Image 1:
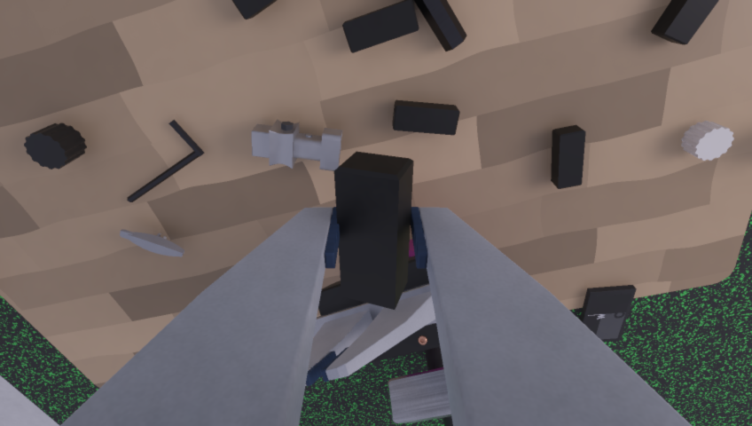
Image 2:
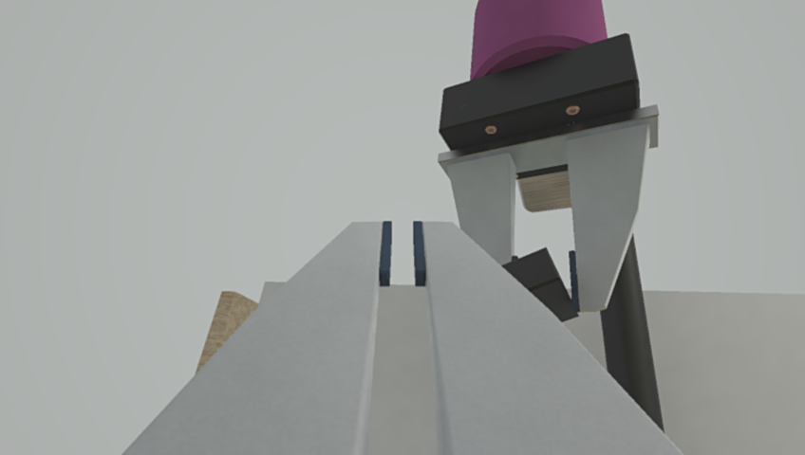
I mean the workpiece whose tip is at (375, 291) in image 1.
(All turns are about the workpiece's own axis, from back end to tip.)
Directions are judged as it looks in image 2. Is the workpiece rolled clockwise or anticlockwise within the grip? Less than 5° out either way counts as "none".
Anticlockwise
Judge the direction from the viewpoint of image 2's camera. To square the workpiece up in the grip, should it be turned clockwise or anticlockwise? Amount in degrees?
19.9° clockwise
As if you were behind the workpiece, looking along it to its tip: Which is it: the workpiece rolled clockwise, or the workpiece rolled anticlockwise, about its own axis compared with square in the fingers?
Clockwise
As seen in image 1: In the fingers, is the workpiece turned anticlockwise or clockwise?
Clockwise
